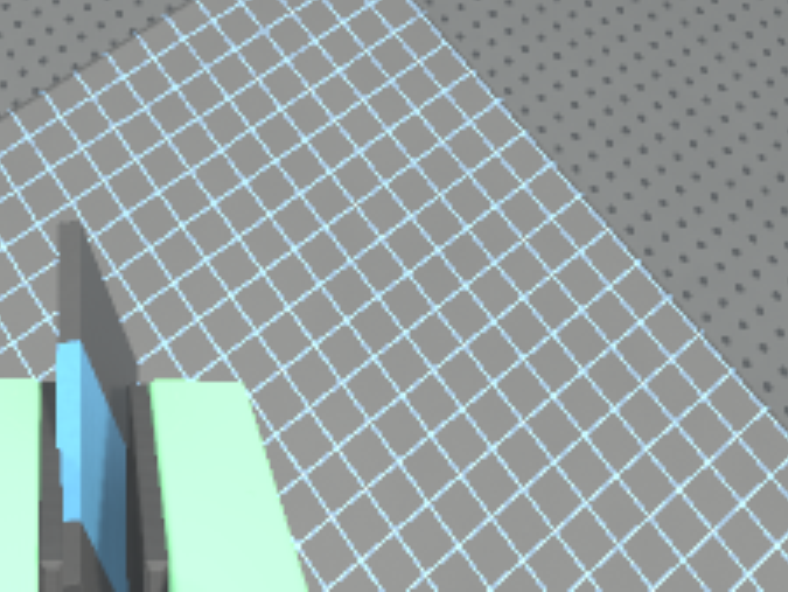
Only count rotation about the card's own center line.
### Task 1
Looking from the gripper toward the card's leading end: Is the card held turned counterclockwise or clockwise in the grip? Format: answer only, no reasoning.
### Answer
Counterclockwise
